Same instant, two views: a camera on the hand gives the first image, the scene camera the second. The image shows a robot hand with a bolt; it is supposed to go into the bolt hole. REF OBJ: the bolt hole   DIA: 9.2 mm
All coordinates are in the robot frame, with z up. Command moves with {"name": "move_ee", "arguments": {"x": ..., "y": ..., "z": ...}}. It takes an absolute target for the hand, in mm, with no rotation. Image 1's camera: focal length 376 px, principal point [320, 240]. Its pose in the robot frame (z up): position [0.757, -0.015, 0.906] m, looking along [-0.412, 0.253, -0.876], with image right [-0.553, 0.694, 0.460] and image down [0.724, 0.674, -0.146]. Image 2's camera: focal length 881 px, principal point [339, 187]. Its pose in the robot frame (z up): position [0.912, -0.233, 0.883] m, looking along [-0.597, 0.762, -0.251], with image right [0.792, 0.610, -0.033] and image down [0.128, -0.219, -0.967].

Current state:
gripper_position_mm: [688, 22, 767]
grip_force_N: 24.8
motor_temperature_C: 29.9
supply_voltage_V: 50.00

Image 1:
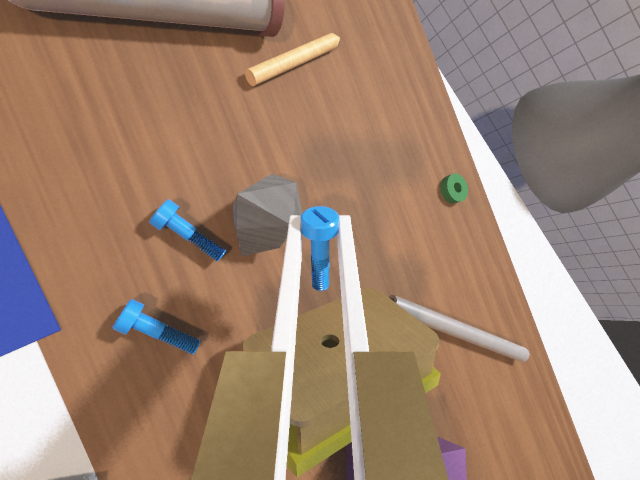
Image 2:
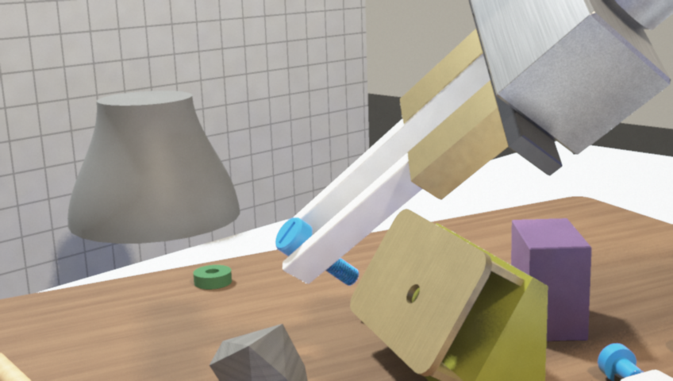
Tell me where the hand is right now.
[688, 22, 767]
